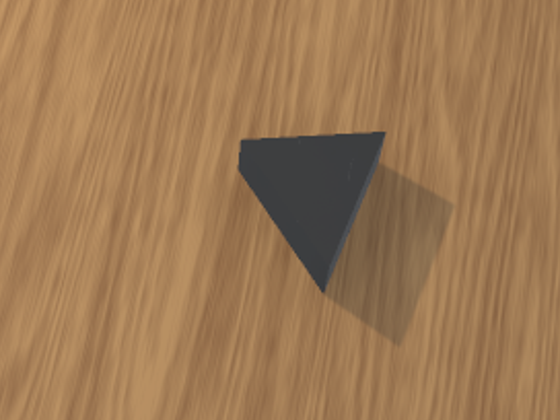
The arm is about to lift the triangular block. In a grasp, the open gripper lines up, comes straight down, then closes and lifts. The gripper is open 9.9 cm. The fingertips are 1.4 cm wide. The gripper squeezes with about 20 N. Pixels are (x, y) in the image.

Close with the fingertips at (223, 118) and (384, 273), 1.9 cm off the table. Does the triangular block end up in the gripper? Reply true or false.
true
